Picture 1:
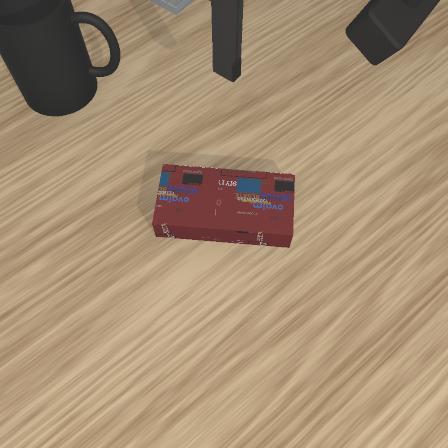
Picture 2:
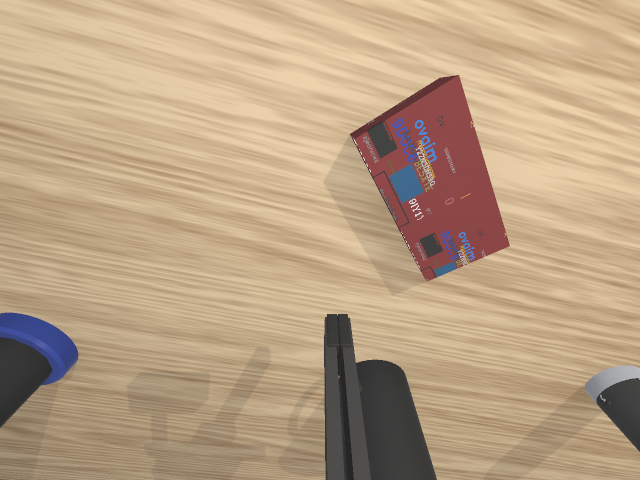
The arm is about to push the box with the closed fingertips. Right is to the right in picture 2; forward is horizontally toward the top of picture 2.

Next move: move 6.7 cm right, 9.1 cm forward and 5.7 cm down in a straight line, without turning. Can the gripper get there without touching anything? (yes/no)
yes
